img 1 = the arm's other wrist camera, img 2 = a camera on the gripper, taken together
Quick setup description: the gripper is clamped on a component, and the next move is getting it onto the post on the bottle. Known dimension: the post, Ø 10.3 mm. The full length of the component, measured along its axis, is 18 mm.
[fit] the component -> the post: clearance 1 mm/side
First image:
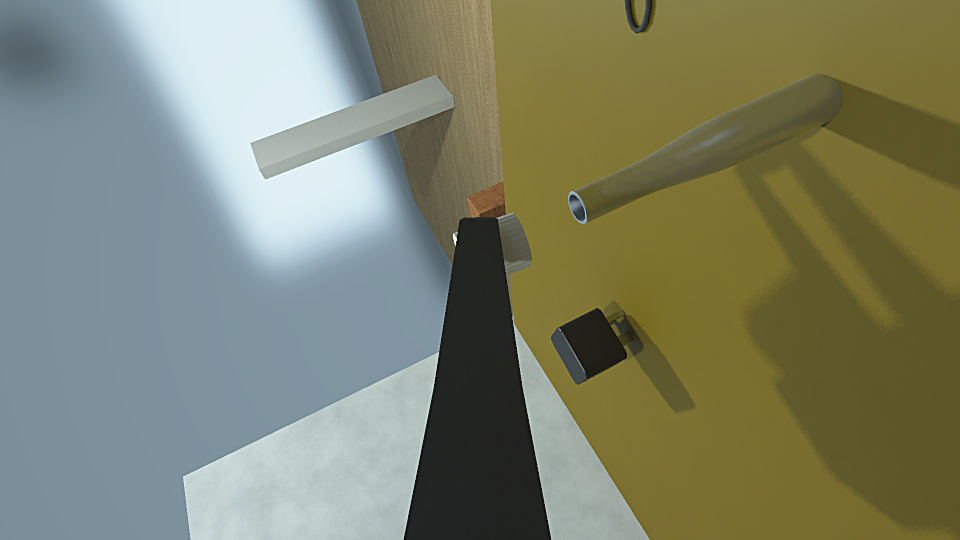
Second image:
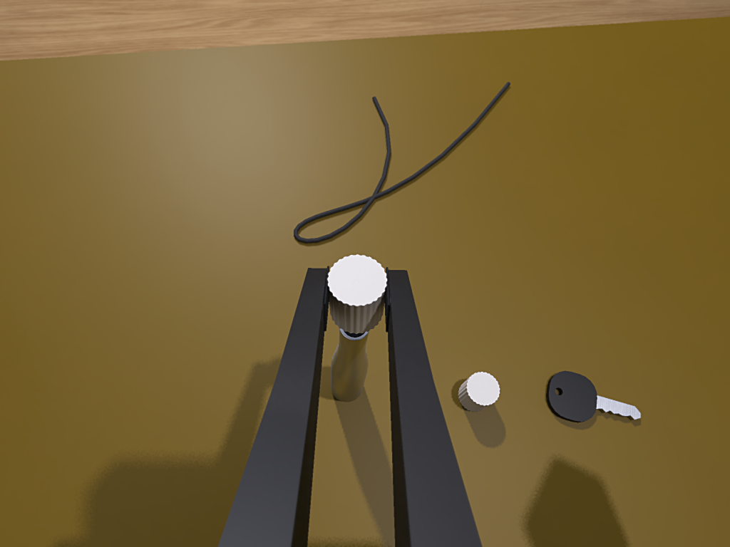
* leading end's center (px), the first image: (520, 239)
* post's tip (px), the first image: (577, 208)
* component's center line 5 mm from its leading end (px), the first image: (504, 245)
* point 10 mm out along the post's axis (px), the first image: (547, 221)
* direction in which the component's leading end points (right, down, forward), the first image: [0.93, -0.34, 0.11]
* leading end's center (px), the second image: (356, 309)
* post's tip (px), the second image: (354, 325)
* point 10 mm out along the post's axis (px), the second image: (356, 315)
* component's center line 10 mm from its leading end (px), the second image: (357, 293)
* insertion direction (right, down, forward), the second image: [-0.06, 0.42, 0.90]
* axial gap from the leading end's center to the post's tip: 20 mm
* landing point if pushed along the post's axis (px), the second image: (353, 330)
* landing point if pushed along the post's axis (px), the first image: (579, 212)

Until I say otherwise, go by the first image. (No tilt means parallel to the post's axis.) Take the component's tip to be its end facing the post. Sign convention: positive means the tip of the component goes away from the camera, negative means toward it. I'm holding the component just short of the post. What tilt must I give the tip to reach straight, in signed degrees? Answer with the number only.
5

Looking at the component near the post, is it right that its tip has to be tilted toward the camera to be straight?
No

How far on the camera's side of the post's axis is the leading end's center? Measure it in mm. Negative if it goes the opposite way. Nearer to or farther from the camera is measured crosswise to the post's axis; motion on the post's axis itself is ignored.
0

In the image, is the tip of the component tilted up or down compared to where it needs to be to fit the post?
down

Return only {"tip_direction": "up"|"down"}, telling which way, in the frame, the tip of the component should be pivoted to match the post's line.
{"tip_direction": "up"}

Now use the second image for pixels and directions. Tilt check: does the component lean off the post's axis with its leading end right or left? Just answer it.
right

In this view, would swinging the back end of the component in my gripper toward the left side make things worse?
Yes
